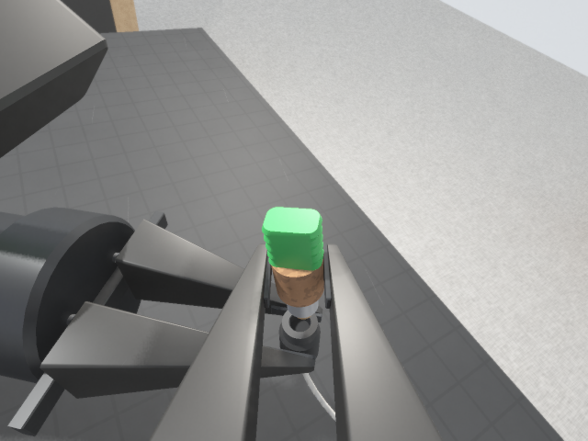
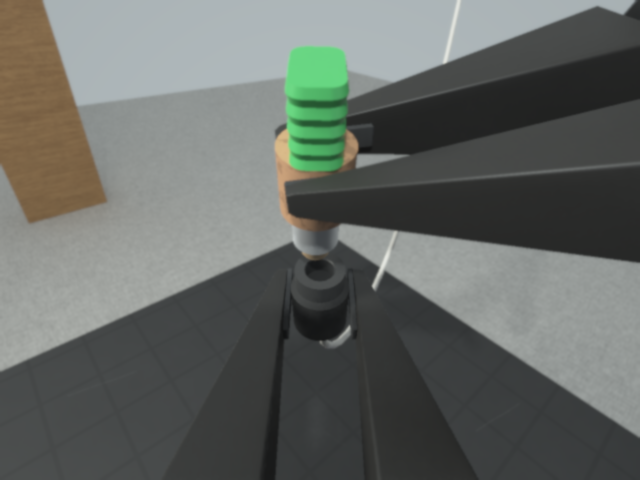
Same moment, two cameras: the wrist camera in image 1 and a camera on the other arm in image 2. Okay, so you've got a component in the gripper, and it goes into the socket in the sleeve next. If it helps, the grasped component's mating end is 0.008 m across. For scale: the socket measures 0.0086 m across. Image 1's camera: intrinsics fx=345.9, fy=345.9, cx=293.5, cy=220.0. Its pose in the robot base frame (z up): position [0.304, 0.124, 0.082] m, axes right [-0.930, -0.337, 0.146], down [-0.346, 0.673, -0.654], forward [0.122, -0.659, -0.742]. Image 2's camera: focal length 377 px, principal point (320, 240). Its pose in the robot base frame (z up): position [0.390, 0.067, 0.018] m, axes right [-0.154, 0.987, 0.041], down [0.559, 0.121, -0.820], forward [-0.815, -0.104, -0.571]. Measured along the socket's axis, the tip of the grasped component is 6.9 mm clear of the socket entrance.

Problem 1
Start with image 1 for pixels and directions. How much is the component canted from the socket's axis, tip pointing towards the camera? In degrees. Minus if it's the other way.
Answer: 0
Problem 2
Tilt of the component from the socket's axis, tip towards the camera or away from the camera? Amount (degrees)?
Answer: 0 deg
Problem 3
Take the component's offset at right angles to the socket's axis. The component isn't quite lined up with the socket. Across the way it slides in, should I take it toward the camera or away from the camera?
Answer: toward
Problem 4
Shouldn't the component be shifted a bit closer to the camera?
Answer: Yes
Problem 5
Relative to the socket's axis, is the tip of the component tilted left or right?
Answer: Right
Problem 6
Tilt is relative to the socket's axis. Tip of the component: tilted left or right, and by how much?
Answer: Right by 5°
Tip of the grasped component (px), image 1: (303, 310)
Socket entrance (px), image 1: (299, 321)
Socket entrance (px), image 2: (319, 269)
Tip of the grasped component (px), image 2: (315, 249)
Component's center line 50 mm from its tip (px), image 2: (317, 76)
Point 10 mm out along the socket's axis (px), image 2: (319, 245)
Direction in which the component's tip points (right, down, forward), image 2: [-0.02, 0.66, 0.75]
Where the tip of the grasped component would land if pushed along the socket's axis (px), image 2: (315, 266)
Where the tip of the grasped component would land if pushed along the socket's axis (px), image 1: (303, 319)
